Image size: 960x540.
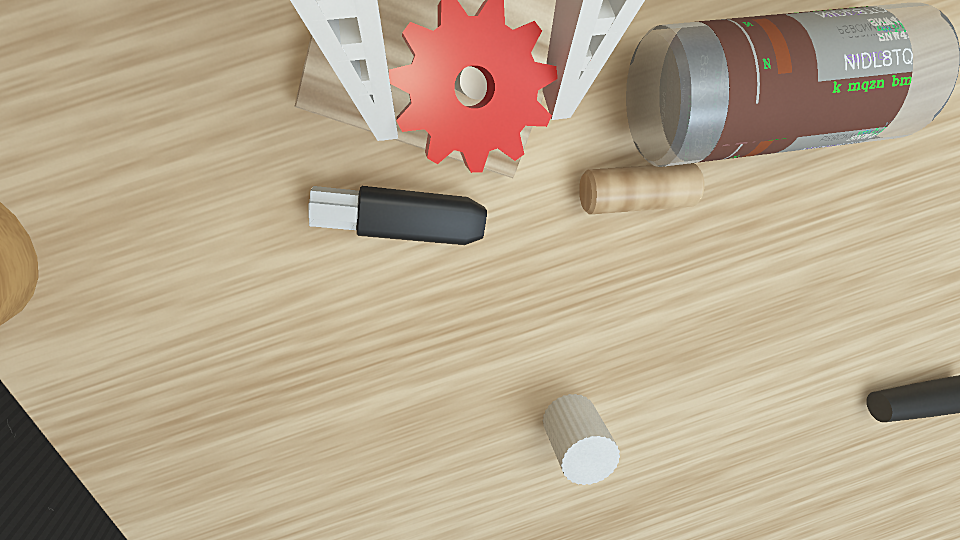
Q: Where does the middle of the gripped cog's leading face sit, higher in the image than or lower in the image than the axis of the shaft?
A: Lower
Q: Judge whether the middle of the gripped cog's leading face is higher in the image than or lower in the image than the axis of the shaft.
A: Lower
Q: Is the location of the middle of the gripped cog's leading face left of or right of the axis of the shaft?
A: Left
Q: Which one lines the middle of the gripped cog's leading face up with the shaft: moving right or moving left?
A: Right
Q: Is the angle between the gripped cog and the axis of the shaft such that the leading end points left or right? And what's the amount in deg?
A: Right, 1°
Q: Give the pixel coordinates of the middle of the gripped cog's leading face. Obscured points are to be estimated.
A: [468, 86]
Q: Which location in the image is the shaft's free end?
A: [477, 80]
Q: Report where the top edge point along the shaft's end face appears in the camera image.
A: [477, 61]
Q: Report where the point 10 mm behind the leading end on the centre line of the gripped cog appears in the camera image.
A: [474, 87]
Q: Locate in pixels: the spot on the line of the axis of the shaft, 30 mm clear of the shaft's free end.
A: [505, 90]
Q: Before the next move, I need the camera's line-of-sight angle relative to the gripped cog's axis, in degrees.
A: 7°
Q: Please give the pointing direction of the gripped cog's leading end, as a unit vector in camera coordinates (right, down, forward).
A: [-0.14, -0.33, 0.93]
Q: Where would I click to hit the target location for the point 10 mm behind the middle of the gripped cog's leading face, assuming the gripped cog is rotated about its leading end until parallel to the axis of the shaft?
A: [475, 89]
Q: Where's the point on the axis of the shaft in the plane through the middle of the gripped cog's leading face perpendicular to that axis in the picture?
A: [479, 81]
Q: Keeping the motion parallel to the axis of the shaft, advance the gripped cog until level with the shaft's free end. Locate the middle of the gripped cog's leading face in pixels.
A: [467, 85]
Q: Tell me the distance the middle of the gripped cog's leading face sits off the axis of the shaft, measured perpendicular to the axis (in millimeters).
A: 2.5 mm
